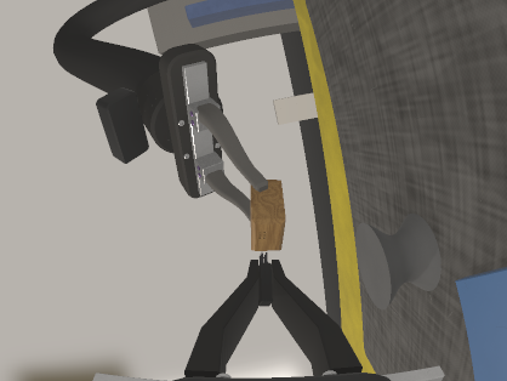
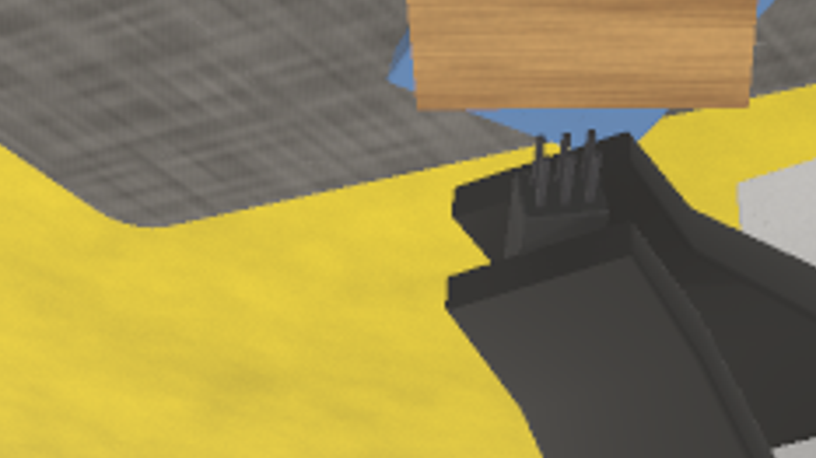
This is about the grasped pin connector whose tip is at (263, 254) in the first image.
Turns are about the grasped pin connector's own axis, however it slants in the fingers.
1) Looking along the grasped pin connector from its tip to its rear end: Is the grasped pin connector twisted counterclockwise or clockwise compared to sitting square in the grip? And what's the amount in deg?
11.1° counterclockwise

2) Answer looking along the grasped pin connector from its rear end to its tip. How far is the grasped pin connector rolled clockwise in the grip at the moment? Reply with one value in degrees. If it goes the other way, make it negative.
11.1
